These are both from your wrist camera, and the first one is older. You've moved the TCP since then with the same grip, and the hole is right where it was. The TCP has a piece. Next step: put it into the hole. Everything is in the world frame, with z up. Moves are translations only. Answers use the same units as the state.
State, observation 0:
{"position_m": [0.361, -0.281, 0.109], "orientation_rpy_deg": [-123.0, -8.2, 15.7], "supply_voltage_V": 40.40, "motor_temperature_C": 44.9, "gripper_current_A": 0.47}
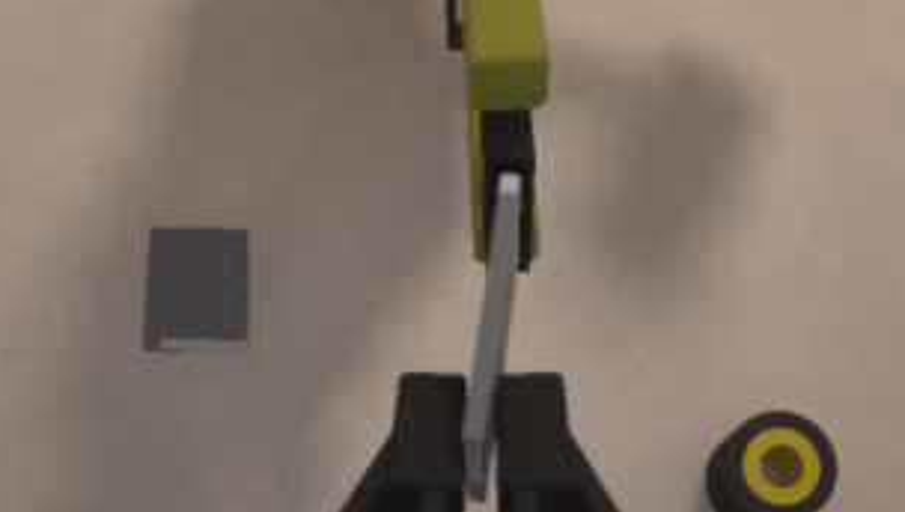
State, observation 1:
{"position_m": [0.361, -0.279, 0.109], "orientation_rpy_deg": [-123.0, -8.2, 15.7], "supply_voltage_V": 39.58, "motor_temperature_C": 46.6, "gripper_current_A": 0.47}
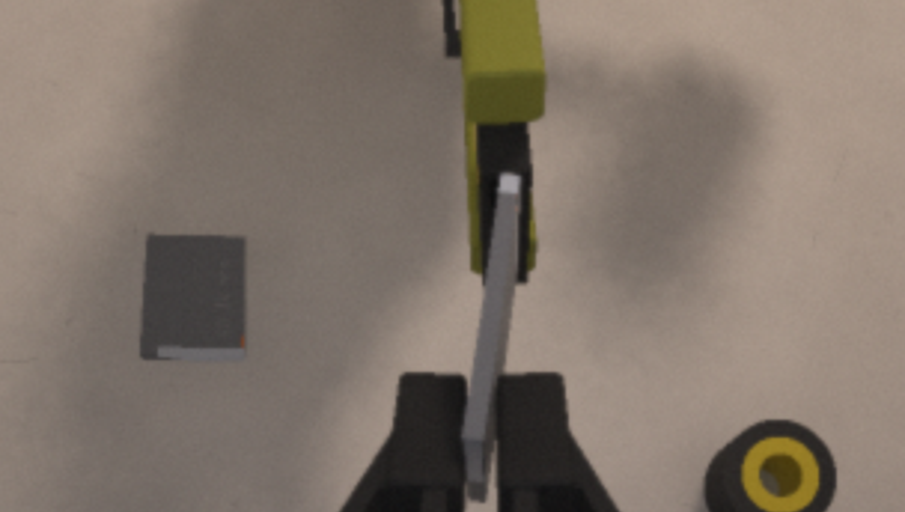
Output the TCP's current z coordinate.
0.109
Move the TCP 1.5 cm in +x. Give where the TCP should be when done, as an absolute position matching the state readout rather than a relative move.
[0.376, -0.279, 0.109]
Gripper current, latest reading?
0.47 A
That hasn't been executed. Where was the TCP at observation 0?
[0.361, -0.281, 0.109]
